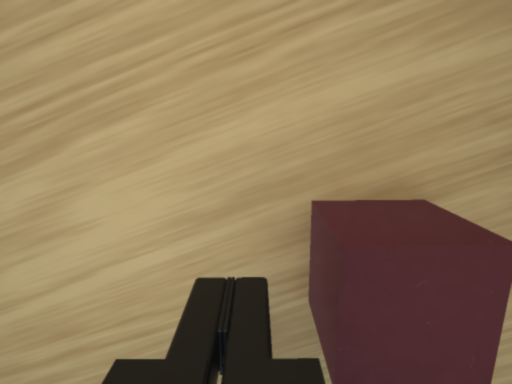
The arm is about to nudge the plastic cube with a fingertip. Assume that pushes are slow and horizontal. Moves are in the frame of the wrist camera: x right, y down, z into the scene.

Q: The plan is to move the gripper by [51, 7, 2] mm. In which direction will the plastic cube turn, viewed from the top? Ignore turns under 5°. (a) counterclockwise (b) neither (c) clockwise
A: a
